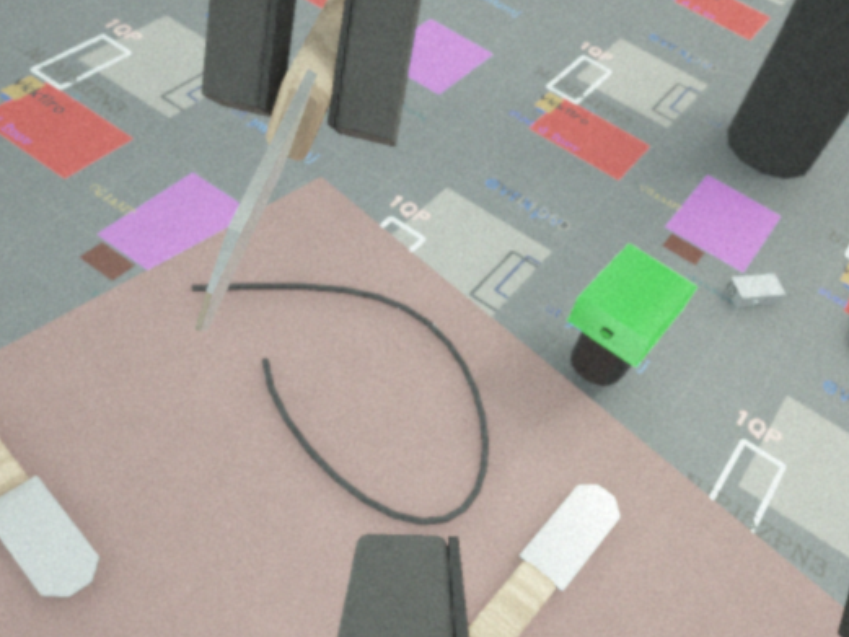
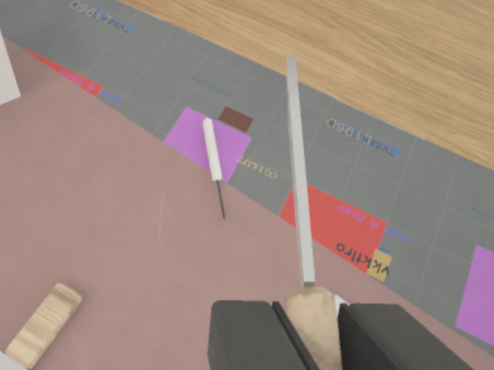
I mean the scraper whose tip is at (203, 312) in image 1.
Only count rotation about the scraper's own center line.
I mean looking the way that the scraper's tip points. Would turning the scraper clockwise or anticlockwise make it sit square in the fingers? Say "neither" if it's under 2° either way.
clockwise
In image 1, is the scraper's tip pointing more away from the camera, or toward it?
toward
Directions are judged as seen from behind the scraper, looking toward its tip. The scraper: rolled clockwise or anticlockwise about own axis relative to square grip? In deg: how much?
anticlockwise, 19°
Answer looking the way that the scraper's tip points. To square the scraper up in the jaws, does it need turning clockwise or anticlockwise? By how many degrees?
clockwise, 19°
